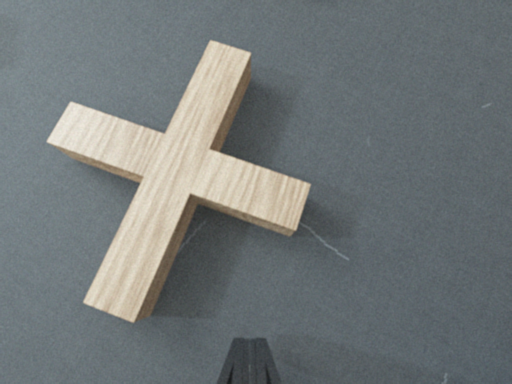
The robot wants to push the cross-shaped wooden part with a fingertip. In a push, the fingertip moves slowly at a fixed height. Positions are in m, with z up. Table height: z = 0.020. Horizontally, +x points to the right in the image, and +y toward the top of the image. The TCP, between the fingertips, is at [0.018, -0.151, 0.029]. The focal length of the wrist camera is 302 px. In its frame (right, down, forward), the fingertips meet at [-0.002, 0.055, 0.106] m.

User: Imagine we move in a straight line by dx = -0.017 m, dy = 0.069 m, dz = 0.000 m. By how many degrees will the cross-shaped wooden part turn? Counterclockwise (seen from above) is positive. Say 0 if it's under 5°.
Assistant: 19
